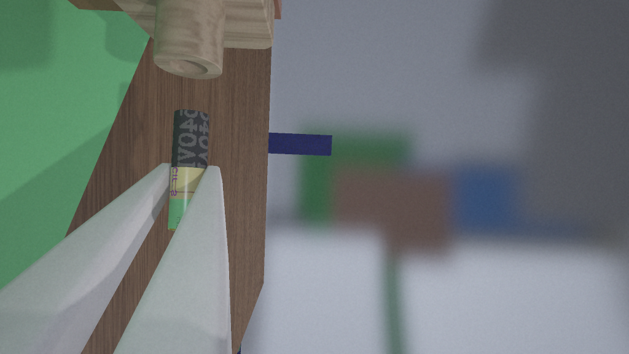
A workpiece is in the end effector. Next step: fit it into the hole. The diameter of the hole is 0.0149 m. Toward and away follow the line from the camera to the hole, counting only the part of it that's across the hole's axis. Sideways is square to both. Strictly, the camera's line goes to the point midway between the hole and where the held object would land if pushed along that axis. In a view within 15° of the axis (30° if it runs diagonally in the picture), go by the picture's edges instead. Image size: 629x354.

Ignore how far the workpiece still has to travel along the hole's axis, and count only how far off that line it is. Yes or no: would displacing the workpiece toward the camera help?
Yes
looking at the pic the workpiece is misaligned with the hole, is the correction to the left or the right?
to the left
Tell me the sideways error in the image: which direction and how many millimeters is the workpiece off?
Right, 2.3 mm
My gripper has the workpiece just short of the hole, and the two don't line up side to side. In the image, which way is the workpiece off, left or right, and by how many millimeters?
Right, 2.3 mm
